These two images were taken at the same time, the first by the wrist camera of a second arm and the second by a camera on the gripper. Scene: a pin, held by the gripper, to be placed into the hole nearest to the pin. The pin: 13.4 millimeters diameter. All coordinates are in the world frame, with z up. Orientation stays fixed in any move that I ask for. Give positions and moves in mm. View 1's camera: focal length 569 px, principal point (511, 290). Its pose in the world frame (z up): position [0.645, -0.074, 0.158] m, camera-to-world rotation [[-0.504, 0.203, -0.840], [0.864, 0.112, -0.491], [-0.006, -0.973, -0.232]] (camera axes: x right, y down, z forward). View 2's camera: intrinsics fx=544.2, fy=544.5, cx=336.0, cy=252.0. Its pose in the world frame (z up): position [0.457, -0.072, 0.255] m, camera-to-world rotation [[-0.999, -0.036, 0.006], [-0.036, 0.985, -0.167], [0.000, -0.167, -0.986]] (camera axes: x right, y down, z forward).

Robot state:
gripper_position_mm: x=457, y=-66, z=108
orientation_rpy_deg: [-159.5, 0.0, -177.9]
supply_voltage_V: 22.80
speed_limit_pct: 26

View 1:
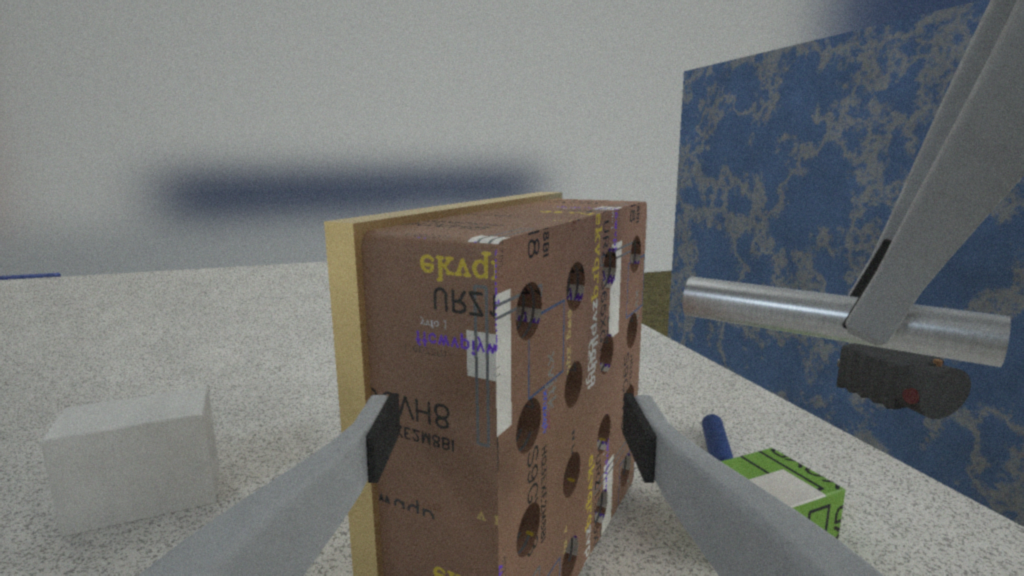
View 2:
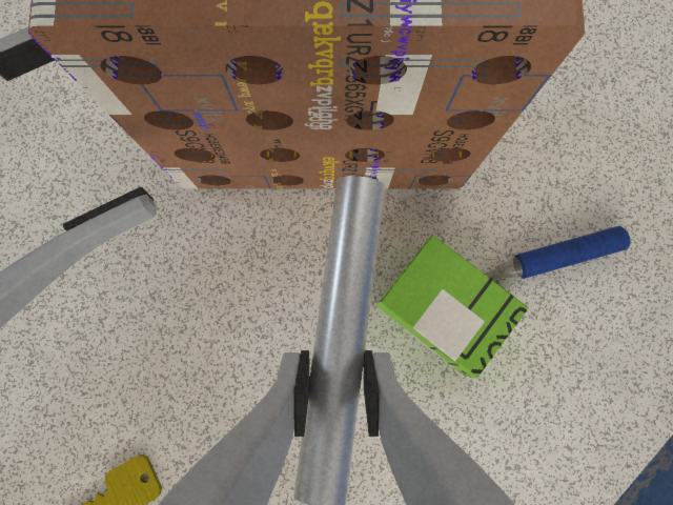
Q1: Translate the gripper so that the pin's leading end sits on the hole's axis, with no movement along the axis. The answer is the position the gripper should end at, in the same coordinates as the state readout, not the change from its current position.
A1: x=452, y=-66, z=114

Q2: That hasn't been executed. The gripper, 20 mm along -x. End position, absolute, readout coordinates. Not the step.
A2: x=437, y=-66, z=108

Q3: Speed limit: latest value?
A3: 26%
